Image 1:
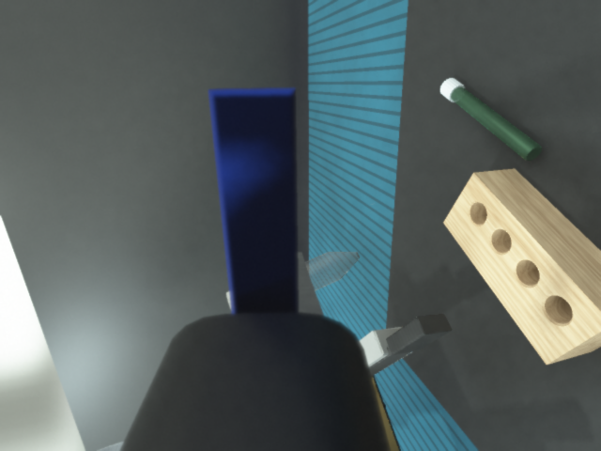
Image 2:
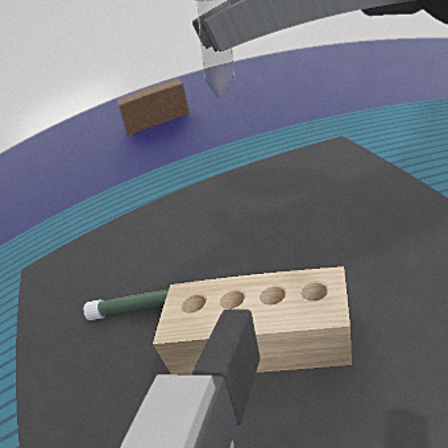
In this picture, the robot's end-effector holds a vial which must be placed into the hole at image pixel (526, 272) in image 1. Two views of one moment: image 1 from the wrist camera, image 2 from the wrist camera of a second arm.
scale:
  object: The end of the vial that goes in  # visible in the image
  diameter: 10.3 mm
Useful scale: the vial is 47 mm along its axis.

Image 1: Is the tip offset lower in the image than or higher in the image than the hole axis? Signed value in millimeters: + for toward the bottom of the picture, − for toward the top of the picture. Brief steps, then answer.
Tip at (357, 255), hole at (526, 272)
Gap along the axis ≈ 82.9 mm
Pushed straight in, it lands at (540, 226)
Its miss has a component of 43.2 px toward the top of the picture
Scale that way ≈ 2.39 px/mm
Offset = 43.2 / 2.39 = 18.1 mm
So: -18.1
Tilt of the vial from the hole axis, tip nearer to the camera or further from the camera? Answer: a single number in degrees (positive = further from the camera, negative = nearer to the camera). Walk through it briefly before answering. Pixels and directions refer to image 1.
If it were straight, the vial would be seen about 66° from end-on
It's seen about 76° from end-on
Its back end leans 76 - 66 = 10° further from the camera, so its tip points nearer to the camera
So: -10
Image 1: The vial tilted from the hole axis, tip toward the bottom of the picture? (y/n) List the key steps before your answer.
Tip at (357, 255)
10 mm back along its center line: (332, 266)
If it were straight, that would be at (331, 259)
The difference has a component of 7.0 px toward the bottom of the picture
At about 2.9 px/mm, that's 7.0 / 2.9 = 2.4 mm
Its back end leans asin(2.4 / 10) = 14° that way, so its tip points toward the top of the picture
So: No
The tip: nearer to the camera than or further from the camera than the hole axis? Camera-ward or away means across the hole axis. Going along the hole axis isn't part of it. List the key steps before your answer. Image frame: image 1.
Image 1: tip at (357, 255), hole at (526, 272)
Image 2: tip at (221, 97), hole at (272, 294)
Let g be the gap along the axis, d the offset away from image 1's camera, and s the offset downward in image 1
s ≈ -18.1 mm
In image 1 it looks 46.8 mm out along the axis: 0.69 g + 0.72 d + 0.05 s = 46.8
In image 2 it looks 76.1 mm out along the axis: 0.74 g - 0.5 d - 0.45 s = 76.1
Solving: g = 82.9 mm, d = -13.2 mm
So: Nearer
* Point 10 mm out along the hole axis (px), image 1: (507, 276)
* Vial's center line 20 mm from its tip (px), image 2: (216, 50)
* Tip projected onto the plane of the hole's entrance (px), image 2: (256, 266)
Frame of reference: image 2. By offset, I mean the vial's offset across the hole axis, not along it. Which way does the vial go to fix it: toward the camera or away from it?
Toward the camera, 22.2 mm.
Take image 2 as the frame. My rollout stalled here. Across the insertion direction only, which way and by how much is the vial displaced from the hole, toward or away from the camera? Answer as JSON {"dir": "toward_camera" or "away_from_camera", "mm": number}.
{"dir": "away_from_camera", "mm": 22.2}
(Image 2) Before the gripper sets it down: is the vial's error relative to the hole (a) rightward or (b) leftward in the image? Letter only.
b
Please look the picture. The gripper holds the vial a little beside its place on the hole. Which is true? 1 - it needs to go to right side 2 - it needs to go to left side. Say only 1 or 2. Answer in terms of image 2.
1
